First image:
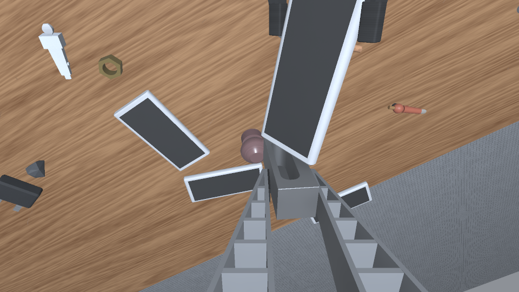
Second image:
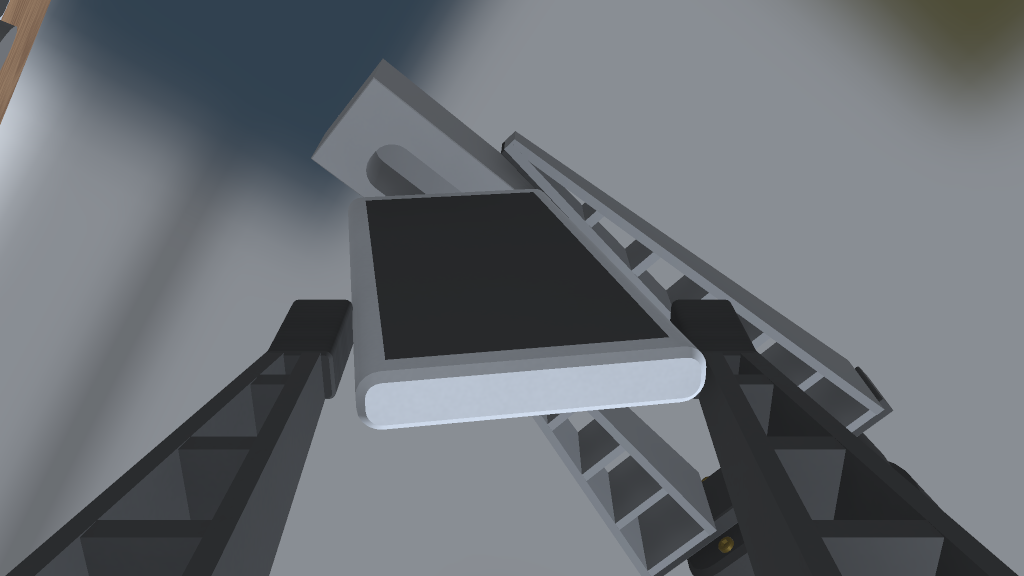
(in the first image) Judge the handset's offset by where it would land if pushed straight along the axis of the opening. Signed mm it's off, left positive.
-1.5 mm

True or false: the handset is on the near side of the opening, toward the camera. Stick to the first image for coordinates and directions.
False

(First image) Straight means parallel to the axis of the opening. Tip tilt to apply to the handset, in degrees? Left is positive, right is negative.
-10°

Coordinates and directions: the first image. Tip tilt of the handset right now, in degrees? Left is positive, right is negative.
+10°

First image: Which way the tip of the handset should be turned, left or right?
It should be turned to the right.

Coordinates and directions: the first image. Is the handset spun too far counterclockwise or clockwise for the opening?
Counterclockwise

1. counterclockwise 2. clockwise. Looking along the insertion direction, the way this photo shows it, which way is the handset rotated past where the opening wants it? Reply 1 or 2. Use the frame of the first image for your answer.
1

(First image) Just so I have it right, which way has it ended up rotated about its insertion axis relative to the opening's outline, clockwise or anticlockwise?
Anticlockwise
